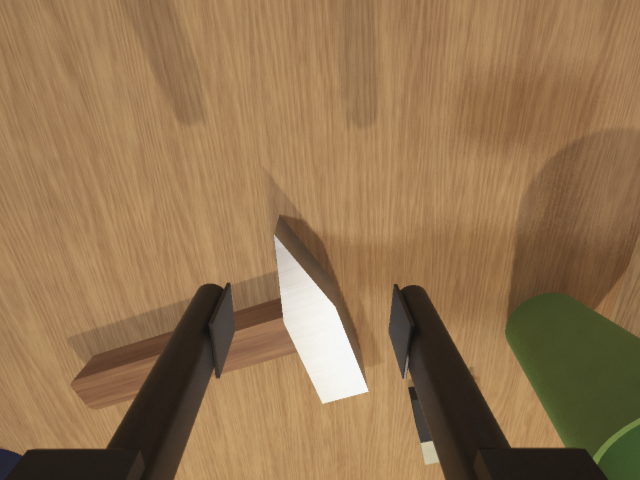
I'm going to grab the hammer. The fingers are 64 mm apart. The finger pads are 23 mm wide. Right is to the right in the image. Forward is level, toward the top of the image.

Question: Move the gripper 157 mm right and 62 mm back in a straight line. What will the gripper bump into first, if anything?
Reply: The cup
